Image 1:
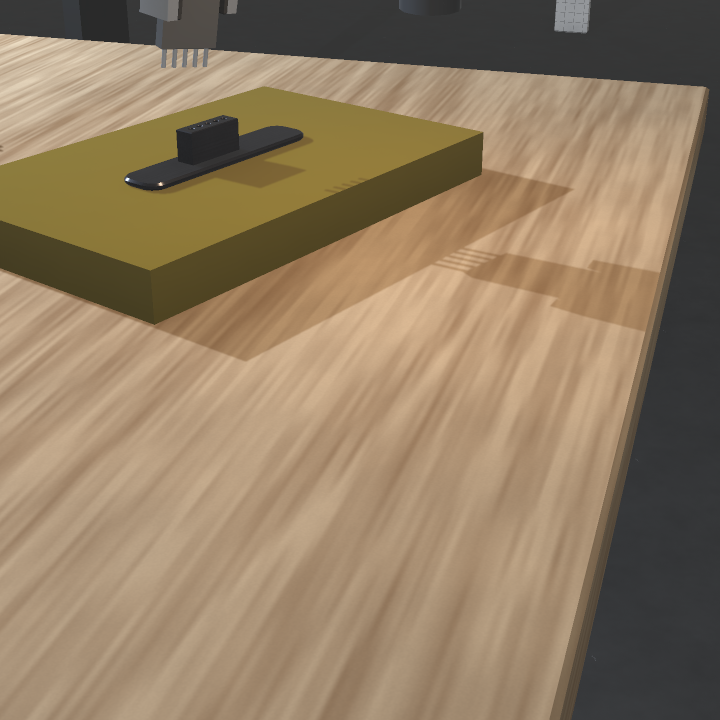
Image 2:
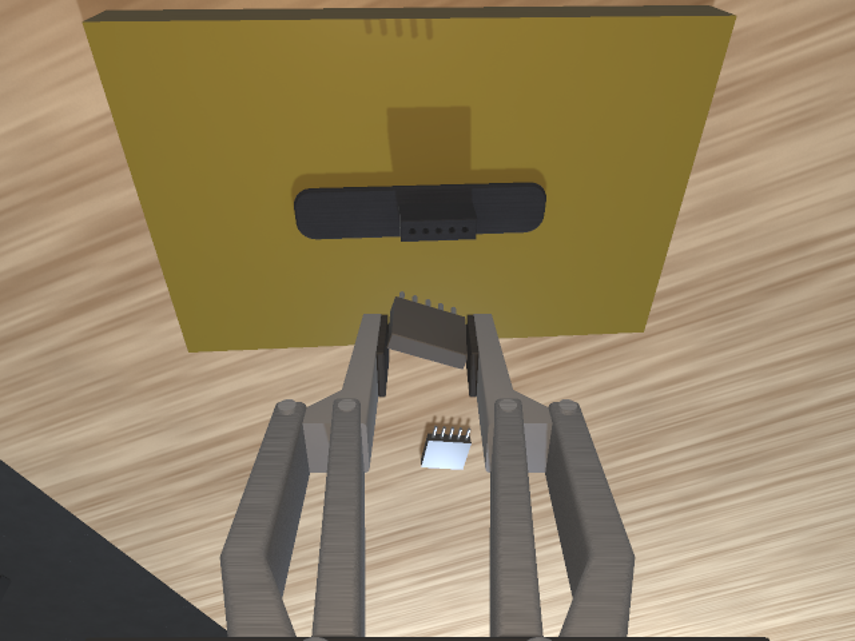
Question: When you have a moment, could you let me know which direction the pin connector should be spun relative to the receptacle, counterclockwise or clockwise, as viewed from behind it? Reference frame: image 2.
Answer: Counterclockwise
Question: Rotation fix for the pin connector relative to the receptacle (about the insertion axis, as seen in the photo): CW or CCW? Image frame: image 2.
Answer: CCW
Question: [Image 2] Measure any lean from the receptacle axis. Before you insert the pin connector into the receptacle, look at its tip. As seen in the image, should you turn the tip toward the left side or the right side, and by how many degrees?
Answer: The left side, 3 degrees
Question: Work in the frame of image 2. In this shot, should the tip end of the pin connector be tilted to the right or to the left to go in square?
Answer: It should be tilted to the left.
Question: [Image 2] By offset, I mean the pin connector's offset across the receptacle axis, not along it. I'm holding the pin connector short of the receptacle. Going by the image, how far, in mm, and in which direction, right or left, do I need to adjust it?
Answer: 8 mm, right
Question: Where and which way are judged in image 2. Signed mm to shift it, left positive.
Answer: -8 mm
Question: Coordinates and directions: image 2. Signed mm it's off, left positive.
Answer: 8 mm
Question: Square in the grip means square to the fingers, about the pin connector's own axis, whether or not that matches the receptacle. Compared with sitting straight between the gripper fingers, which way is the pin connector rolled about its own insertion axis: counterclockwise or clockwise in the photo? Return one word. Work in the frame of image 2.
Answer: clockwise
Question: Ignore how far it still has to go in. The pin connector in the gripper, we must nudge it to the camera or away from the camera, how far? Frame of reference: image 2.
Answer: To the camera, 17 mm.
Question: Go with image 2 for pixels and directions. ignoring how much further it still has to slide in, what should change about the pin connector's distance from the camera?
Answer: make it closer
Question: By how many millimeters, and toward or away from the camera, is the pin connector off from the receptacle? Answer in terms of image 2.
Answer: 17 mm away from the camera.
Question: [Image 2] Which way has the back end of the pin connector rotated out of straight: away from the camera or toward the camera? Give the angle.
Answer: Toward the camera, 7°
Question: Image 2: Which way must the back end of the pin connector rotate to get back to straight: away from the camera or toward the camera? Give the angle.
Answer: Away from the camera, 7°
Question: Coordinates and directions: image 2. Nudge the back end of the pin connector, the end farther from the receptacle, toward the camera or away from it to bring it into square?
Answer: Away from it
